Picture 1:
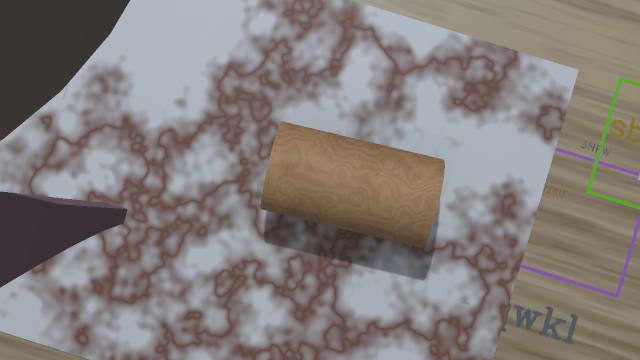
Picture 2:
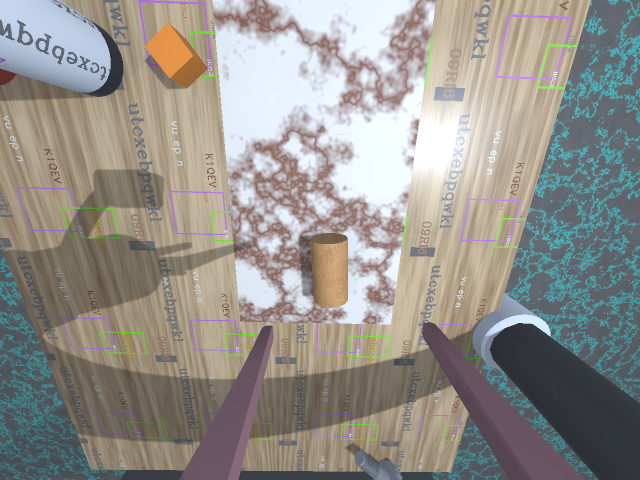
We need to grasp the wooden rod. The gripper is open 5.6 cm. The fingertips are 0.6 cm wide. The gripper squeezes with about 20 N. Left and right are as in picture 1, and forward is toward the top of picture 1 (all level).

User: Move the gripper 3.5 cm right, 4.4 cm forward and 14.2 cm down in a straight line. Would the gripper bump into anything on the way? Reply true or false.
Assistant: false
